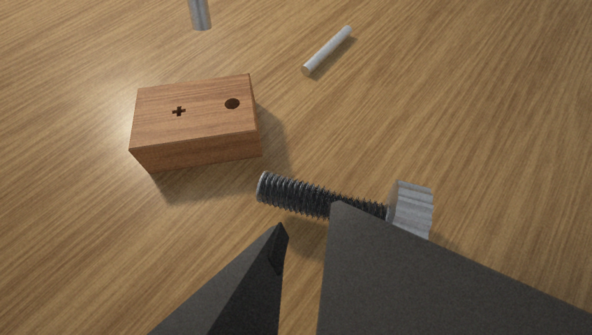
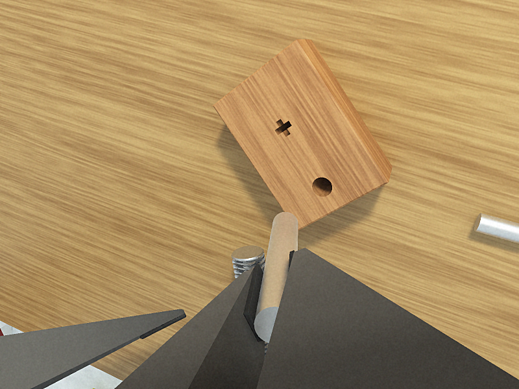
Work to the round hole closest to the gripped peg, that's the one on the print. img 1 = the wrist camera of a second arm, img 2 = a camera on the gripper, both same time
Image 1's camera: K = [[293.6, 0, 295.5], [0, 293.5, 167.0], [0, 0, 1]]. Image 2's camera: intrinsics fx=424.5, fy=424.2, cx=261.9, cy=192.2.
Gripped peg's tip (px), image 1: [202, 27]
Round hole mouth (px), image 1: [232, 103]
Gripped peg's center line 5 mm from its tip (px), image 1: [199, 14]
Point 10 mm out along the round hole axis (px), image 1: [228, 89]
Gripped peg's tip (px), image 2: [285, 223]
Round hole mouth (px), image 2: [322, 187]
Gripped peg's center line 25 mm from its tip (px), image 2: [282, 257]
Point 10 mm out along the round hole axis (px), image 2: [316, 195]
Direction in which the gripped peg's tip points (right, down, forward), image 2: [0.09, -0.27, 0.96]
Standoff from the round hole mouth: 4.49 cm
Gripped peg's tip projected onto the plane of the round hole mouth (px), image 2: [317, 181]
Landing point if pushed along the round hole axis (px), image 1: [226, 104]
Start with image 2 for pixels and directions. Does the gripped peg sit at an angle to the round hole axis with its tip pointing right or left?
Left
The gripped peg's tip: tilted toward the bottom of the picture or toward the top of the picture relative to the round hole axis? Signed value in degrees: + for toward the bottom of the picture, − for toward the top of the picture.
4
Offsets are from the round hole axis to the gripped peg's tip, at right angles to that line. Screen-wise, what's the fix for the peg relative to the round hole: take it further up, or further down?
Take it further down on the screen.
